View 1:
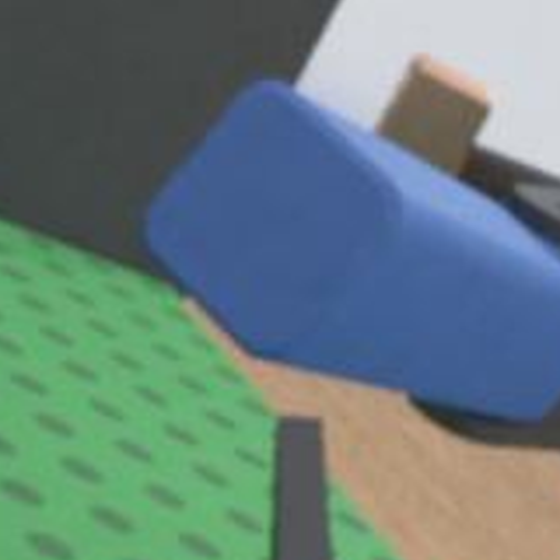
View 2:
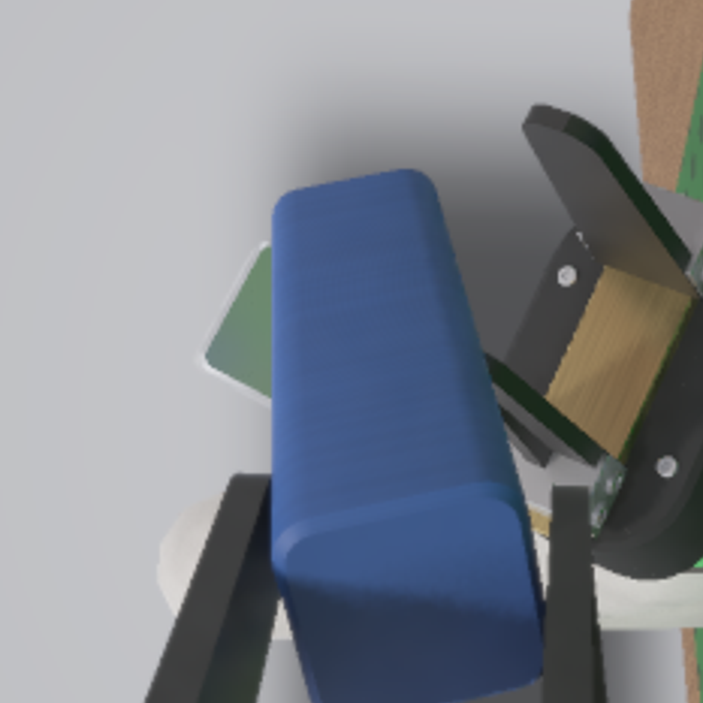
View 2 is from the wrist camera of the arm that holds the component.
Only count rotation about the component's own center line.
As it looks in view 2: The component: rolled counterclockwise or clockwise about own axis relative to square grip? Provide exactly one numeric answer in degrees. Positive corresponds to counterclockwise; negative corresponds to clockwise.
10

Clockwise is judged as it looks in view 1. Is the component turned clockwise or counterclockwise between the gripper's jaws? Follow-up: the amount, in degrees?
clockwise, 10 degrees

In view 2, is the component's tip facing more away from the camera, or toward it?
away

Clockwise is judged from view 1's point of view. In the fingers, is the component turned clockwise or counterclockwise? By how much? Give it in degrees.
clockwise, 10 degrees
